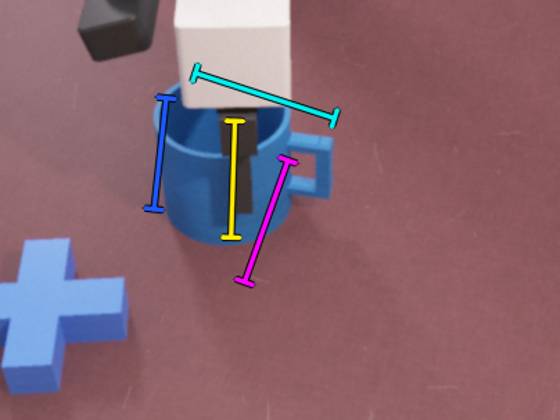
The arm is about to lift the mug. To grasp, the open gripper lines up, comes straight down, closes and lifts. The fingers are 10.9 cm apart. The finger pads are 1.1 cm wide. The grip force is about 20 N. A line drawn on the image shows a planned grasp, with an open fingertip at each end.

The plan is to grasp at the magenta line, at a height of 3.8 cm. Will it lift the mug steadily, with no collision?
No.
